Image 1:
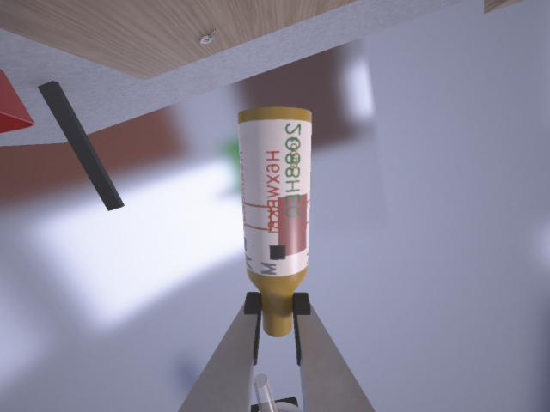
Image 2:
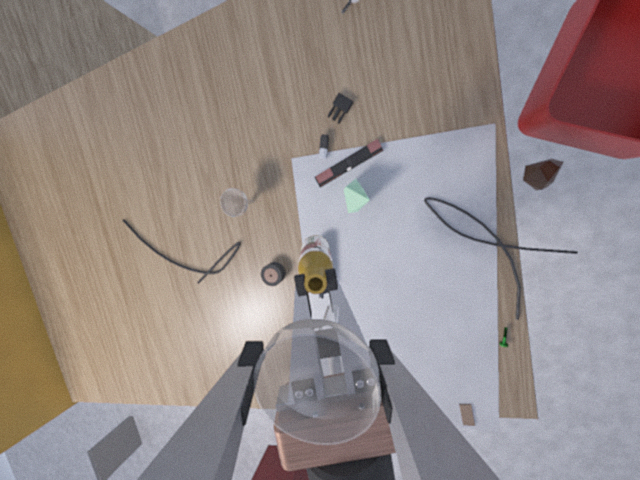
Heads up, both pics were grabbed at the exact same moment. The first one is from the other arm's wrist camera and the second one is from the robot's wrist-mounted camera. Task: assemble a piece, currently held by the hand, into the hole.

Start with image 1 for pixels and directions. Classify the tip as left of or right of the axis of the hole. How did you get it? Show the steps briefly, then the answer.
Tip at (260, 380), hole at (277, 325)
Gap along the axis ≈ 28.9 mm
Pushed straight in, it lands at (258, 333)
Its miss has a component of 19.3 px left
Scale that way ≈ 2.01 px/mm
Offset = 19.3 / 2.01 = 9.6 mm
Answer: left
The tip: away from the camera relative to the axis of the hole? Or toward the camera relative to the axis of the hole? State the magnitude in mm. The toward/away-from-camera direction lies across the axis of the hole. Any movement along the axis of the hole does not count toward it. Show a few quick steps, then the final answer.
Image 1: tip at (260, 380), hole at (277, 325)
Image 2: tip at (332, 309), hole at (315, 284)
Let g be the gap along the axis, d the offset away from image 1's camera, and s the offset to the right in image 1
s ≈ -9.6 mm
In image 1 it looks 25.0 mm out along the axis: 0.74 g - 0.67 d - 0.03 s = 25.0
In image 2 it looks 14.5 mm out along the axis: 0.38 g - 0.92 d + 0.11 s = 14.5
Solving: g = 28.9 mm, d = -5.0 mm
Answer: toward, 5.0 mm
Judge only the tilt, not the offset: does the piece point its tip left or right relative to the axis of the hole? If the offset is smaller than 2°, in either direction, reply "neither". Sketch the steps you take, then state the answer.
Tip at (260, 380)
20 mm back along its center line: (267, 407)
If it were straight, that would be at (261, 409)
The difference has a component of 6.2 px right
At about 1.86 px/mm, that's 6.2 / 1.86 = 3.3 mm
Its tail end leans asin(3.3 / 20) = 9° that way, so its tip points left
Answer: left
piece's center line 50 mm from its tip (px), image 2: (319, 368)
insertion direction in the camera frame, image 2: [-0.02, -0.22, 0.98]
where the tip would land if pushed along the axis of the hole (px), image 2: (329, 289)
